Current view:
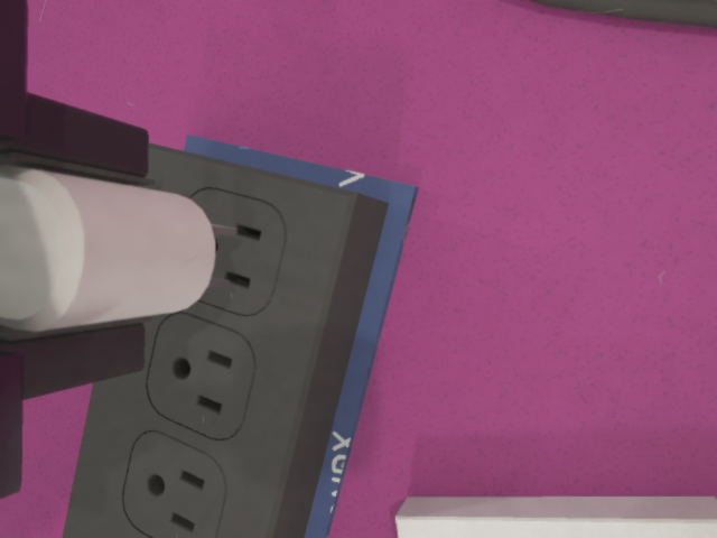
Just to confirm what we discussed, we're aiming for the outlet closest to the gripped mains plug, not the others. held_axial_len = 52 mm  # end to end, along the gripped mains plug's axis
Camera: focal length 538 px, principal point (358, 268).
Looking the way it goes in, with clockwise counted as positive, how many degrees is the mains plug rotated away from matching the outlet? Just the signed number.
-4
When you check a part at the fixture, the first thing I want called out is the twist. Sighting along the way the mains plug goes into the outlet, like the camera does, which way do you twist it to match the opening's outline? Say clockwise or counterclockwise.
clockwise
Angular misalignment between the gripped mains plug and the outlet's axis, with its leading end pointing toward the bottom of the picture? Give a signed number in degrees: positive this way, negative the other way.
0
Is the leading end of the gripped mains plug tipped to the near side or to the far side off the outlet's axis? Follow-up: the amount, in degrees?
0°
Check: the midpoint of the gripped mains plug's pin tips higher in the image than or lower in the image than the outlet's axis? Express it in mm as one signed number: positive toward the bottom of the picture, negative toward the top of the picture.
0.3
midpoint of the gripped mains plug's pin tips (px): (205, 251)
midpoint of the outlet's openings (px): (226, 251)
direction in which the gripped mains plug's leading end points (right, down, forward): [0.35, -0.02, 0.94]
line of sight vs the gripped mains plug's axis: 36°
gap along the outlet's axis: 8.8 mm
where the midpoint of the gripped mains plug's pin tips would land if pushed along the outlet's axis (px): (226, 252)
